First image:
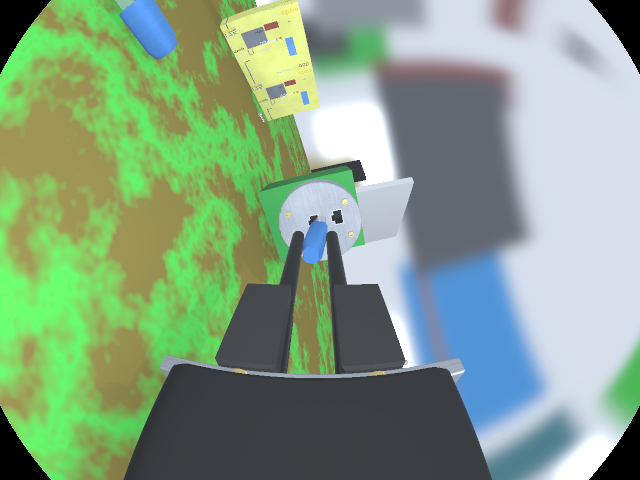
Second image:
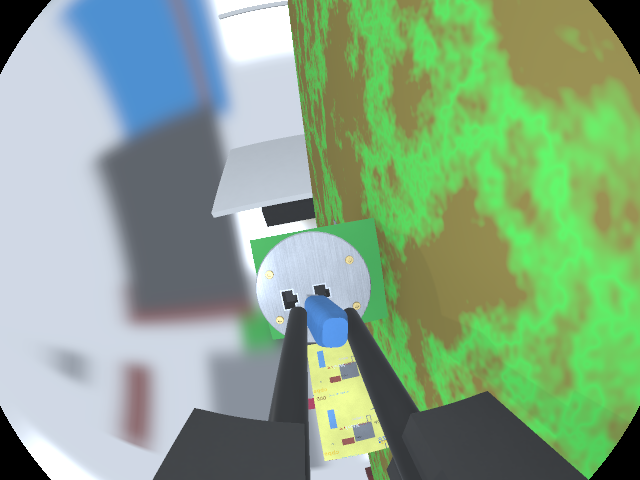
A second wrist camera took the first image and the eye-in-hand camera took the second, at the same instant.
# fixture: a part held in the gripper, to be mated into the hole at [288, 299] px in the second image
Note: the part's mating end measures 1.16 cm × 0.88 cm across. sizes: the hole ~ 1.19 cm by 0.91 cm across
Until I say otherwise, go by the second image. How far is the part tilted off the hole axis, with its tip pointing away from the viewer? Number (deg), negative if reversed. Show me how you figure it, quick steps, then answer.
Tip at (311, 304)
30 mm back along its center line: (323, 318)
If it were straight, that would be at (313, 325)
The difference has a component of 7.0 px toward the viewer
At about 2.01 px/mm, that's 7.0 / 2.01 = 3.5 mm
Its back end leans asin(3.5 / 30) = 7° that way, so its tip points away from the viewer
So: 7
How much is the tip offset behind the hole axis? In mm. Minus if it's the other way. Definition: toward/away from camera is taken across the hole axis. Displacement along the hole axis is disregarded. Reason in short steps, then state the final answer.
The second image: tip at (311, 304), hole at (288, 299)
The first image: tip at (321, 222), hole at (338, 216)
Let g be the gap along the axis, d the offset away from the second image's camera, and s the offset to the right in the second image
s ≈ 14.0 mm
In the second image it looks -1.0 mm out along the axis: 0.31 g + 0.94 d - 0.15 s = -1.0
In the first image it looks 0.9 mm out along the axis: 0.32 g - 0.9 d - 0.31 s = 0.9
Solving: g = 10.2 mm, d = -2.2 mm
So: -2.2
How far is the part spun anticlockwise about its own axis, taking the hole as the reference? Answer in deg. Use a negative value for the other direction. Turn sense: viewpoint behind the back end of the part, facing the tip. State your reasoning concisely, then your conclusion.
Across its tip, its midline runs from (304, 304) to (319, 304)
Matched to the hole, that would run from (304, 305) to (319, 302)
So it's rolled about 13° clockwise
So: -13
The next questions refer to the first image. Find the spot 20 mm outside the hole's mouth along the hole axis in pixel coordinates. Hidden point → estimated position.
(340, 224)
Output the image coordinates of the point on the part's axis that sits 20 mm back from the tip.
(318, 233)
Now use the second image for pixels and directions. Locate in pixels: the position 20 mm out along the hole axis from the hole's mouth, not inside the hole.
(285, 311)
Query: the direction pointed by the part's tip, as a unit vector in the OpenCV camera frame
[-0.21, 0.06, 0.98]
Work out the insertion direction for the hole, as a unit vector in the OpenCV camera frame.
[-0.06, -0.04, 1.00]
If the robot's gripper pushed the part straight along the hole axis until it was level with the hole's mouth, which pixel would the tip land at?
(311, 298)
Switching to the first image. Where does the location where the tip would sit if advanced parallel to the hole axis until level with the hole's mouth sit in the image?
(321, 218)
